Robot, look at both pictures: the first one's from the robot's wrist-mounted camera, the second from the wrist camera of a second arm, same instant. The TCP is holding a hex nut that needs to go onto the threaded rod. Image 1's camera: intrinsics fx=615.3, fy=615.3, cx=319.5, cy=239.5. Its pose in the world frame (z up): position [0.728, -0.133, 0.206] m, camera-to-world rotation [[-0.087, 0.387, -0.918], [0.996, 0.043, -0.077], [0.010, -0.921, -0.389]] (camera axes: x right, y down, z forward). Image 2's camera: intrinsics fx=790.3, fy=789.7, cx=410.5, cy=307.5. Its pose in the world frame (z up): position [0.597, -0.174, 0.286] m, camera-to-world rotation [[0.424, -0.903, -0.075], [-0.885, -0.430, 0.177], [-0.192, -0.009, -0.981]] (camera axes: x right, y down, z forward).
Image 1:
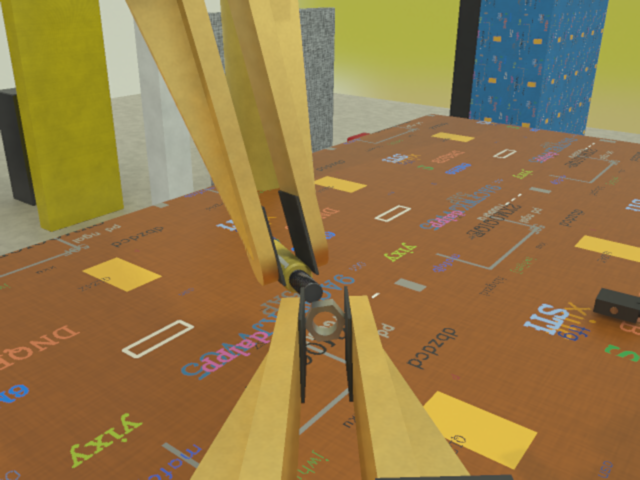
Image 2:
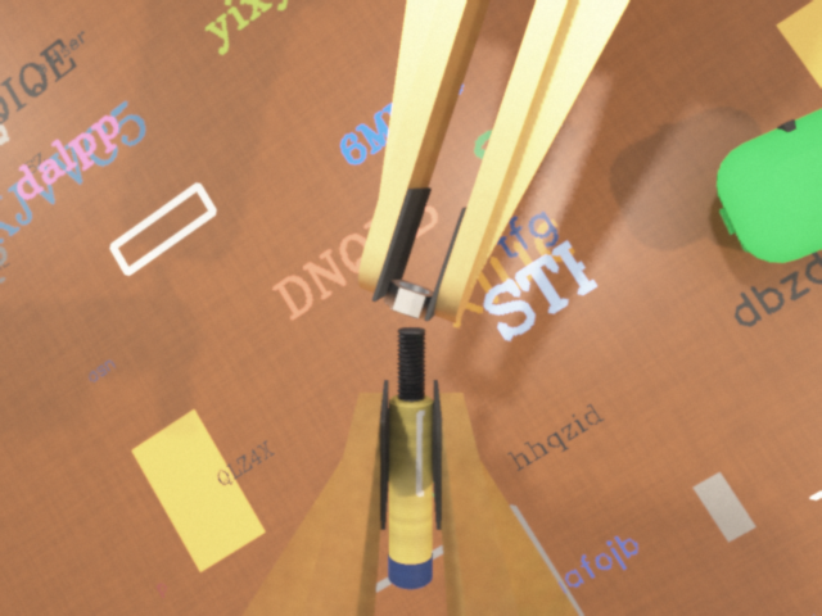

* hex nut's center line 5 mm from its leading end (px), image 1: (325, 323)
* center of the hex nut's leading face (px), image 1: (324, 316)
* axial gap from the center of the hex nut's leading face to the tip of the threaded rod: 3 mm
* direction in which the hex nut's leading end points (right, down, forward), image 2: [-0.31, 0.93, 0.22]
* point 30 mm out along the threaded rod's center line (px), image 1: (353, 331)
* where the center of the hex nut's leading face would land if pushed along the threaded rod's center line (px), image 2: (407, 323)

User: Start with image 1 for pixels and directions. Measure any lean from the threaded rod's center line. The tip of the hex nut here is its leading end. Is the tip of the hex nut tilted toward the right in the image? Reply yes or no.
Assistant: yes

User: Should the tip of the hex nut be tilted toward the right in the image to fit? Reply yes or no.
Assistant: no
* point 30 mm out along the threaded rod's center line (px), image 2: (412, 180)
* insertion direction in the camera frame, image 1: [-0.31, -0.21, 0.93]
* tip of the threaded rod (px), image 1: (313, 293)
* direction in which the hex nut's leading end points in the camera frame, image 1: [0.00, -0.23, 0.97]
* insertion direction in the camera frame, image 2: [0.00, 0.99, 0.17]
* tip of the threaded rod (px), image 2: (411, 329)

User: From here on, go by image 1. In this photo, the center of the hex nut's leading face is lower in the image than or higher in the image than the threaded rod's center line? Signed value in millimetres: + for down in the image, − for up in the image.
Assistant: 6

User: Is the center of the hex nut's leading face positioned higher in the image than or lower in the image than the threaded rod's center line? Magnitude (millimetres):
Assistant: lower, 6 mm
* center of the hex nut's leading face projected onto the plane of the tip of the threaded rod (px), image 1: (321, 313)
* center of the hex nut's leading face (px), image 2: (407, 310)
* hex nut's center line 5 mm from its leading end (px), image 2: (414, 288)
